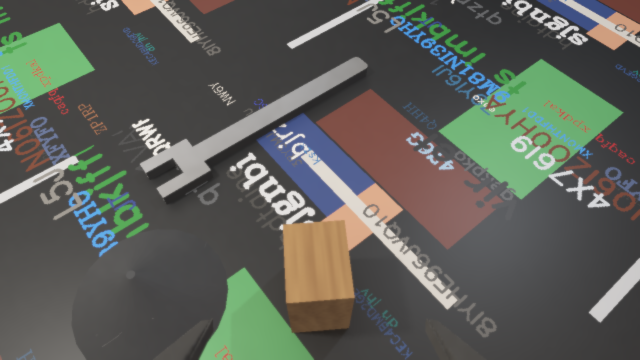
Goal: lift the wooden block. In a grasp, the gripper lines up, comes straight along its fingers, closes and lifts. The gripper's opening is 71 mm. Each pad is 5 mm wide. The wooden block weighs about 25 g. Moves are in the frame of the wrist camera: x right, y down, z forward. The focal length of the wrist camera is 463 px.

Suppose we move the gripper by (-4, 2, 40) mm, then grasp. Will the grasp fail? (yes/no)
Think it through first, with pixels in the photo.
Open fingertips: (224, 300) and (393, 300)
Their height above the table: 33 mm
Way in: clear.
The fingers overlap it by 10 mm from their tips.
Width at the pads: 26 mm
Once gripped, the pads press on it head-on.
Weight: about 25 g
Center of mass: (317, 278)
The pads can hold that.
Answer: no

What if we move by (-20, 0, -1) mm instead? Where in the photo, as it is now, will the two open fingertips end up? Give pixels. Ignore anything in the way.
(152, 326) and (366, 326)

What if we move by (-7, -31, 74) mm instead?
(232, 214) and (376, 214)
